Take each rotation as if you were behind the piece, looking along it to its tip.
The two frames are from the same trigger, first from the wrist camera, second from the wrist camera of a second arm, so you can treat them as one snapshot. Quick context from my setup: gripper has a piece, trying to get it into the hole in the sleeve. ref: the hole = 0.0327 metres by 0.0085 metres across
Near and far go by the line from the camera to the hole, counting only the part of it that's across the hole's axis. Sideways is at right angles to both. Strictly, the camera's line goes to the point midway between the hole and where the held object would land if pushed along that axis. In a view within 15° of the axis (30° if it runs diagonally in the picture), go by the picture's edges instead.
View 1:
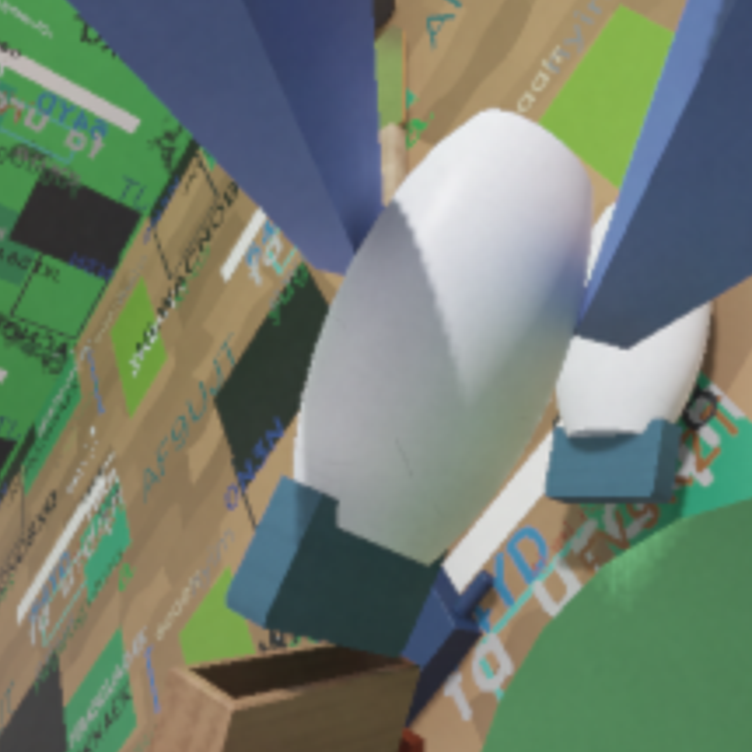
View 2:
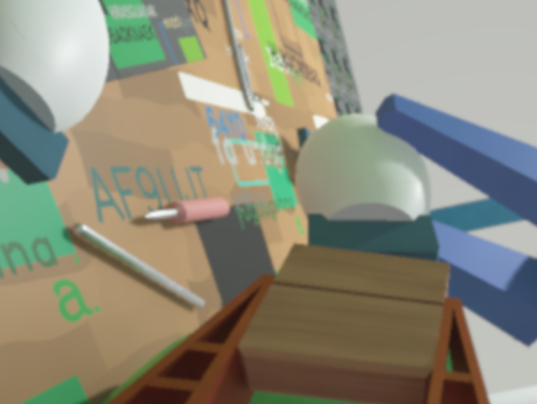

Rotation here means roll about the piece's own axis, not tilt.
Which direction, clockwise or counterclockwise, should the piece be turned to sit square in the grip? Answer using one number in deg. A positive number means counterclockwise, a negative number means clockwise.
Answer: 29

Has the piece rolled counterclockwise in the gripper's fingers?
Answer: No

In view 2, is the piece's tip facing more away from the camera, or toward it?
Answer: Toward
